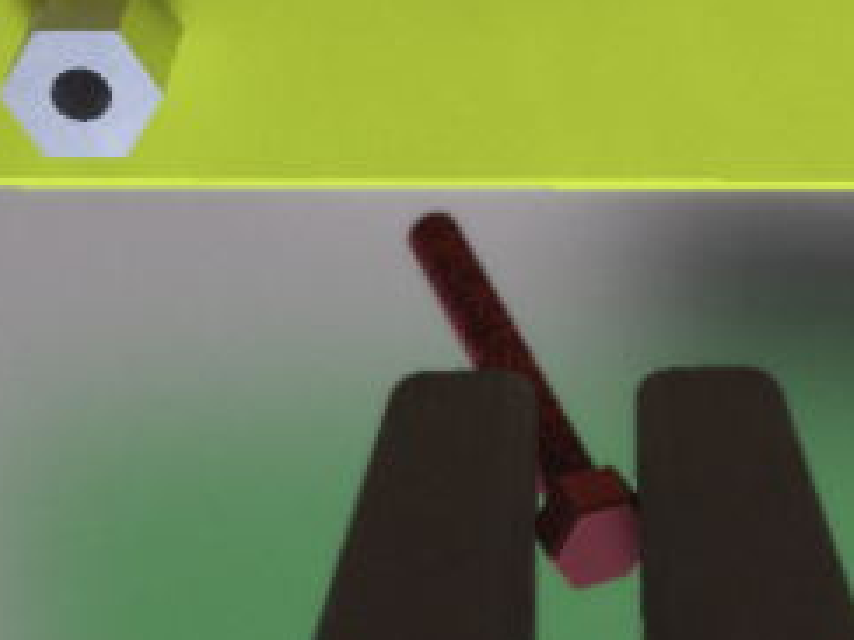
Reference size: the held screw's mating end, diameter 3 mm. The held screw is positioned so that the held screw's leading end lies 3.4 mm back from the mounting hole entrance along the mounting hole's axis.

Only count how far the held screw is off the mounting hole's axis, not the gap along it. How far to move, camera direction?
2 mm toward the camera.
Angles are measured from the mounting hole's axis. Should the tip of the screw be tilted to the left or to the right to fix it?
The tip should be tilted to the right.
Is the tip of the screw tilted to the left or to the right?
The tip is tilted to the left.
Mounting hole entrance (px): (81, 95)
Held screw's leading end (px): (432, 232)
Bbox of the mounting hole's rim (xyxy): [50, 68, 112, 121]
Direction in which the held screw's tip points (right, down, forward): [-0.35, -0.34, 0.87]
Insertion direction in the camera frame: [-0.01, -0.36, 0.93]
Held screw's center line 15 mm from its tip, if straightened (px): (417, 404)
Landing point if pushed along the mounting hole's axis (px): (435, 199)
